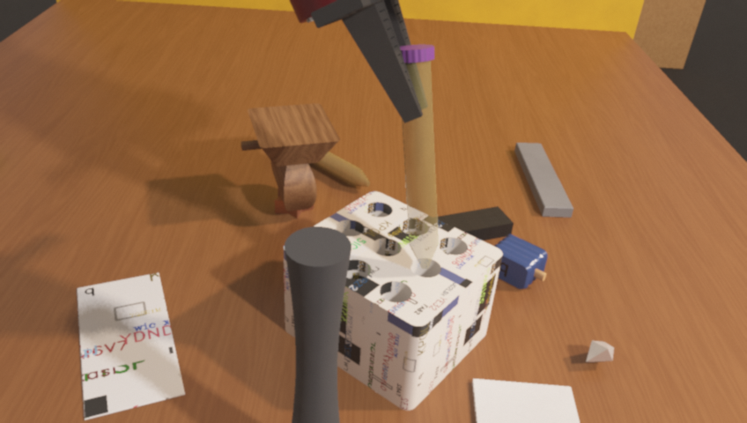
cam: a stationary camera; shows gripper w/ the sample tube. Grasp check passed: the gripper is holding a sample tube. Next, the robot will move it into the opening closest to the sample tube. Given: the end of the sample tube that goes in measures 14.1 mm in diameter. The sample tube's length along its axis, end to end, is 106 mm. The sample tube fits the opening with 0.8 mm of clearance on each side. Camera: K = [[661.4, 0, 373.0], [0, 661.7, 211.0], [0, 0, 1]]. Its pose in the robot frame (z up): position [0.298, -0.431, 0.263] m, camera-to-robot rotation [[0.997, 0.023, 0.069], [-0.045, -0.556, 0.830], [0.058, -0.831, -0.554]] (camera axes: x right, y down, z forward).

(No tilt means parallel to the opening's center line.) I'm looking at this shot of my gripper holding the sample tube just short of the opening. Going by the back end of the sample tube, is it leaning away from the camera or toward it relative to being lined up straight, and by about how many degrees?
Away from the camera, 12°
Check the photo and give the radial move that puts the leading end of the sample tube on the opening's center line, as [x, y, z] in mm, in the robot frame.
[1.5, 5.5, 0.0]
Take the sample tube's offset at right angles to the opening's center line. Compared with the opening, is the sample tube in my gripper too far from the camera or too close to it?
It's too close to the camera.
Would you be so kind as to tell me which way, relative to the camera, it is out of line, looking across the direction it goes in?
Toward the camera
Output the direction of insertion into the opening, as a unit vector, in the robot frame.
[0.00, 0.00, -1.00]
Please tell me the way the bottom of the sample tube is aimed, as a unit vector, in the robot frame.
[0.12, -0.23, -0.97]
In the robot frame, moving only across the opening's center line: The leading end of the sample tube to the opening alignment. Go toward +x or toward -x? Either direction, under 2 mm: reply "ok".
ok
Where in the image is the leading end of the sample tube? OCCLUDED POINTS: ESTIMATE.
(425, 267)
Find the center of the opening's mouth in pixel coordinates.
(425, 267)
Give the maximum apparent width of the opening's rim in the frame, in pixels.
31
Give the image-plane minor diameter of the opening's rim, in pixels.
19
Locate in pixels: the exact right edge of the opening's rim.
(441, 269)
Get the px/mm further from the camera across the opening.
1.2
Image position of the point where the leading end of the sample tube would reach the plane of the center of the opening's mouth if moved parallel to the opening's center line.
(424, 274)
